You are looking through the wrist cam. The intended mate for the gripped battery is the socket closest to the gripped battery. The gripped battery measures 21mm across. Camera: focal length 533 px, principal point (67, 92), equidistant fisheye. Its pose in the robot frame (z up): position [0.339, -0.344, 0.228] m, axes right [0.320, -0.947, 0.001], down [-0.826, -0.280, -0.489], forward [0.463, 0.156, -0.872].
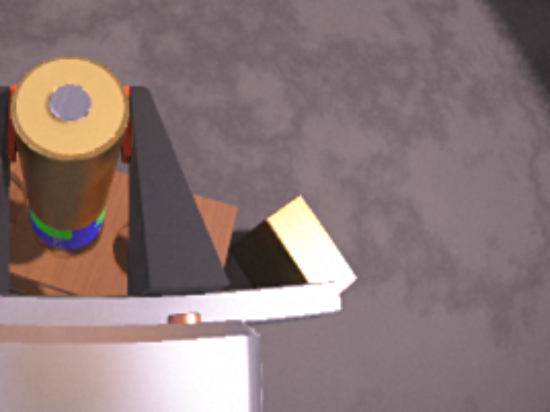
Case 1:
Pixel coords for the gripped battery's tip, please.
(66, 215)

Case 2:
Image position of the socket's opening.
(67, 223)

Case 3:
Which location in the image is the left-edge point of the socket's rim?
(35, 223)

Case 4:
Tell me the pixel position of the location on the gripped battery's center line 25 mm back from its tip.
(67, 187)

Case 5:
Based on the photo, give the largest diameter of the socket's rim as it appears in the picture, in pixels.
65

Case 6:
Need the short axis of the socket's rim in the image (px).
61

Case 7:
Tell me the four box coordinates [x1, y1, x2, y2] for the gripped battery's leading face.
[31, 182, 102, 249]

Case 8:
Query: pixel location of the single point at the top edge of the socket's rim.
(67, 193)

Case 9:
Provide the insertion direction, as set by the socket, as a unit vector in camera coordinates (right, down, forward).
[0.00, 0.49, 0.87]

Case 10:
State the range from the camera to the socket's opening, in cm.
18.0 cm

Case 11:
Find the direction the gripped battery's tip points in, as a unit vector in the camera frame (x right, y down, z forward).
[-0.01, 0.49, 0.87]

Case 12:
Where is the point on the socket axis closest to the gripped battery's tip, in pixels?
(67, 205)

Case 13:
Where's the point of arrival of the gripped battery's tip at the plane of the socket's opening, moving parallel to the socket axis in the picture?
(66, 232)

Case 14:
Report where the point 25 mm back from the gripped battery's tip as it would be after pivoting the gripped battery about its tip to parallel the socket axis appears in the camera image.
(66, 187)

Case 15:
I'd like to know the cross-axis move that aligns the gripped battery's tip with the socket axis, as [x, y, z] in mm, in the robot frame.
[3.0, 0.8, 0.0]

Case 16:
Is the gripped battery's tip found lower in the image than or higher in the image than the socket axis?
Lower

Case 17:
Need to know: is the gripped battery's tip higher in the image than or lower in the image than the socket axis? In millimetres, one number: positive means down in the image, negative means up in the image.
3

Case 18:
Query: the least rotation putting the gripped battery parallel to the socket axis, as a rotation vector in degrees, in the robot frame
[-1, 0, 0]

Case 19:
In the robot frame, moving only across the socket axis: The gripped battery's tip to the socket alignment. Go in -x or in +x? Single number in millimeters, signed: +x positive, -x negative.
3

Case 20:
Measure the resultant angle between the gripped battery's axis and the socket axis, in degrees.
0.5

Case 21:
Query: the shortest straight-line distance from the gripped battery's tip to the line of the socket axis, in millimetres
3
